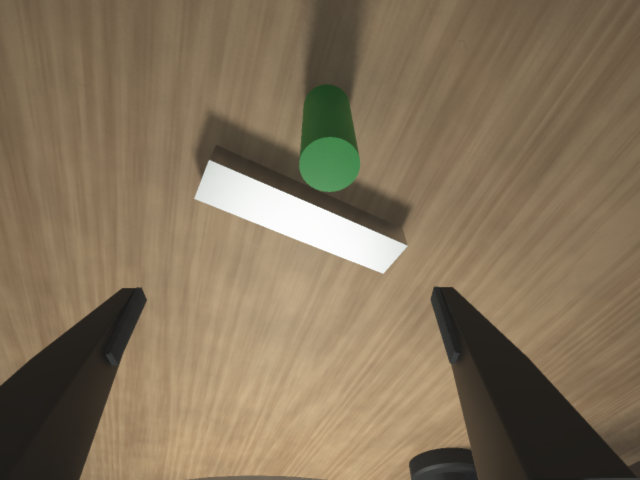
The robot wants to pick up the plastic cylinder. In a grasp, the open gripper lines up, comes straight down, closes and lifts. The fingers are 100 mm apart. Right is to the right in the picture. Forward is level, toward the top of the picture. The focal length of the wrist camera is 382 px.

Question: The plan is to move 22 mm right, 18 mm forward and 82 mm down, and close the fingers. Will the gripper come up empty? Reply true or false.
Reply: false

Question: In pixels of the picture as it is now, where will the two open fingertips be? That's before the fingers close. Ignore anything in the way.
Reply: (237, 141) and (443, 141)
